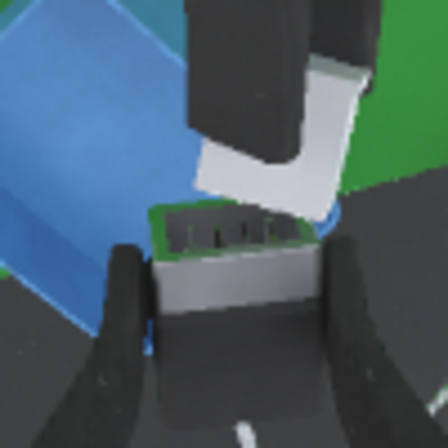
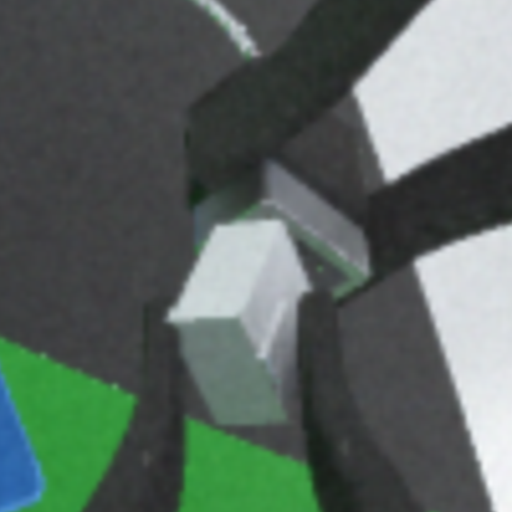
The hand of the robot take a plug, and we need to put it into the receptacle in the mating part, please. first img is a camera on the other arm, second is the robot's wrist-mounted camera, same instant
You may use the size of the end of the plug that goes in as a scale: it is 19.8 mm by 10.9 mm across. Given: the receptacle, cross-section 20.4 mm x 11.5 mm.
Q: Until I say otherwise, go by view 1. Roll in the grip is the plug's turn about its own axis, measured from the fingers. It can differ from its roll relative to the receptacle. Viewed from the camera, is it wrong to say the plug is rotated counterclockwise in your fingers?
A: No
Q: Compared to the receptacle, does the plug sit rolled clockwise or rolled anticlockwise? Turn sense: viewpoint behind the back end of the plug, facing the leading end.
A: Clockwise
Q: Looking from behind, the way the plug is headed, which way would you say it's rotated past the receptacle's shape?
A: Clockwise.
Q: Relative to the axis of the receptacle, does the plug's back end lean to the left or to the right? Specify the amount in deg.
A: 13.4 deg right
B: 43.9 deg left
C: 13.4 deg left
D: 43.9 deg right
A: A
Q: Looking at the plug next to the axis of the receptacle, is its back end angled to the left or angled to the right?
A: Right
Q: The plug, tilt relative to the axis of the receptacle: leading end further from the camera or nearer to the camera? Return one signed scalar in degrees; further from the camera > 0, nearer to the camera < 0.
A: -12.7
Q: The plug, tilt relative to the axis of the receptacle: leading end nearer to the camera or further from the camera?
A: Nearer
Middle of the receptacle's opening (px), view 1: (231, 225)
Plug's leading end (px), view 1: (265, 195)
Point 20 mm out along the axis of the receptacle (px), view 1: (225, 113)
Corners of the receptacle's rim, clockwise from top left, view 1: (163, 211), (289, 198), (302, 238), (168, 253)
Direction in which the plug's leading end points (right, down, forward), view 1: [-0.17, 0.96, 0.24]
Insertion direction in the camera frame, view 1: [0.08, 0.90, 0.43]
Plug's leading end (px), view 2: (270, 271)
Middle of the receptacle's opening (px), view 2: (284, 265)
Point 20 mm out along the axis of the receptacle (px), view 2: (291, 362)
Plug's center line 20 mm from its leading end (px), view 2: (232, 363)
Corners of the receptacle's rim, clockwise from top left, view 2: (214, 252), (267, 214), (352, 277), (299, 311)
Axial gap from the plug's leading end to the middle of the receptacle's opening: 5.8 mm
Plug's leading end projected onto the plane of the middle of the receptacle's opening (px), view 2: (268, 244)
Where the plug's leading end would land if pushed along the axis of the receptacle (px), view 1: (266, 226)
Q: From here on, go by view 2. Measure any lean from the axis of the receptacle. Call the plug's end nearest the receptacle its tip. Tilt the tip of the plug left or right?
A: Left
